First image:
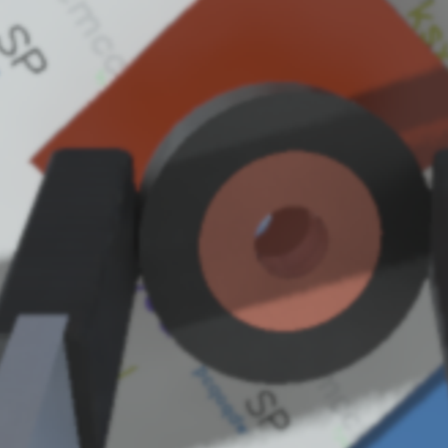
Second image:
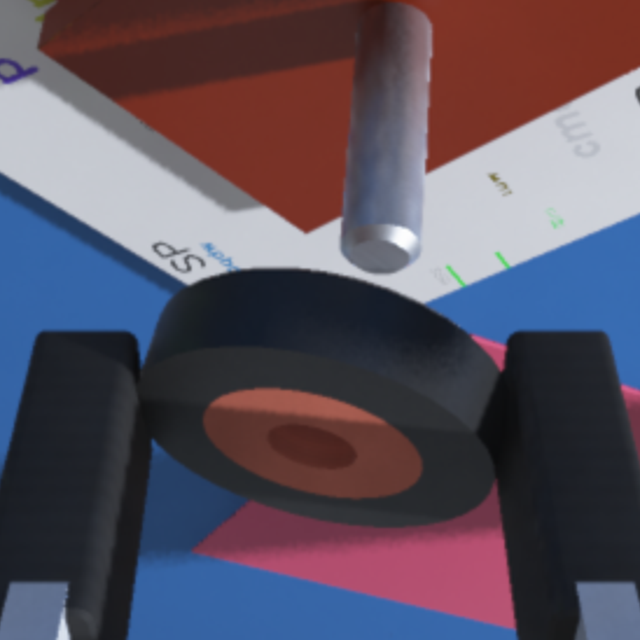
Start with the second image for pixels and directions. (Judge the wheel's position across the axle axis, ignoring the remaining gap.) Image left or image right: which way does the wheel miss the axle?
Image left

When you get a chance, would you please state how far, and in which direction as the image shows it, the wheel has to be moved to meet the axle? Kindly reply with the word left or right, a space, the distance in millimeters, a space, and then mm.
right 5 mm

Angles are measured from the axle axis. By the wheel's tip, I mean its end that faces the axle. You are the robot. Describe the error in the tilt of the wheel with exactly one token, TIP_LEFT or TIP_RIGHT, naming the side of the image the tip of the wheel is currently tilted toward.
TIP_RIGHT

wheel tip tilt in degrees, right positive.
9

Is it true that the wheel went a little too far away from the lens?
Yes

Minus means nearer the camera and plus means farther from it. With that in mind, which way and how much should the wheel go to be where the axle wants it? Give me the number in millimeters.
-2 mm

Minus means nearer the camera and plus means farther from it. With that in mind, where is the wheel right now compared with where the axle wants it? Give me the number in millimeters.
+2 mm
